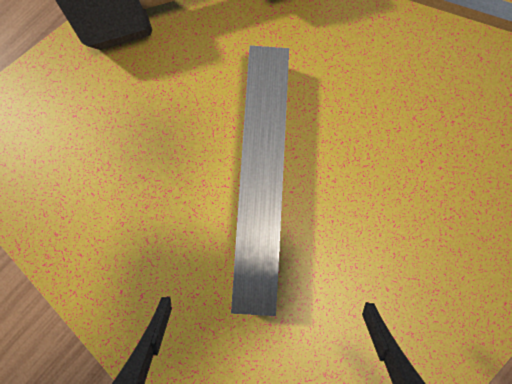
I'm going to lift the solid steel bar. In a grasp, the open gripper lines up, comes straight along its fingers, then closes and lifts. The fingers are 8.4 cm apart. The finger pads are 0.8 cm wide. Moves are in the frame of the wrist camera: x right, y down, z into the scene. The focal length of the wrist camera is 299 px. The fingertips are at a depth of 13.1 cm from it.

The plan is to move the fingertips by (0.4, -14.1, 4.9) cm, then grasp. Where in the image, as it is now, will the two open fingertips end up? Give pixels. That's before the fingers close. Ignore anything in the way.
(201, 37) and (340, 44)

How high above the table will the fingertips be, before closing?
6.2 cm

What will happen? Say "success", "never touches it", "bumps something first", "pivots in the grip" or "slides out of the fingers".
never touches it
